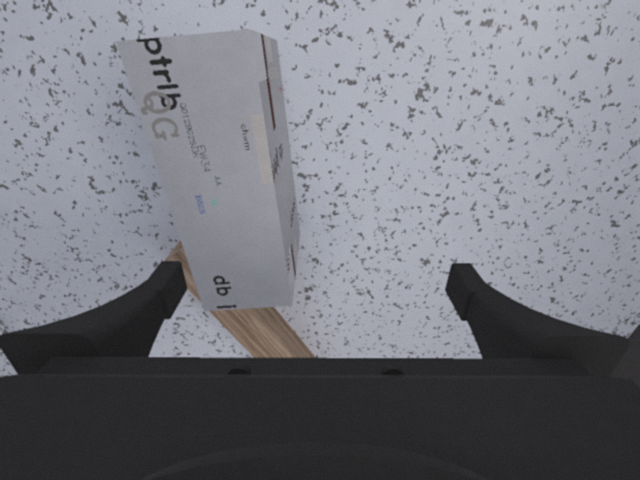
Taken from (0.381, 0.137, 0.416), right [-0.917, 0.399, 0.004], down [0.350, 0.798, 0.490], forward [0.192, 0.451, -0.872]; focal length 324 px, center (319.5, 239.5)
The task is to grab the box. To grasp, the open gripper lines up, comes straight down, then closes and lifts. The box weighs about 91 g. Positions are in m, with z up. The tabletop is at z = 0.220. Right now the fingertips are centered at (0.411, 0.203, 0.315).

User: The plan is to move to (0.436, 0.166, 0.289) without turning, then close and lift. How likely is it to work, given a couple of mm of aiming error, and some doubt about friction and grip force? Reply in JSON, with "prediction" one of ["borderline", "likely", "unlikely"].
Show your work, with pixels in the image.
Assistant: Open fingertips: (104, 191) and (346, 193)
Their height above the table: 0.069 m
Way in: clear.
The fingers overlap it by 0.006 m from their tips.
Width at the pads: 0.043 m
Once gripped, the pads press on it about 5° from head-on.
Weight: about 91 g
Center of mass: (241, 172), 0.002 m horizontally from the middle of where it's gripped
The pads can hold that.
Answer: {"prediction": "likely"}
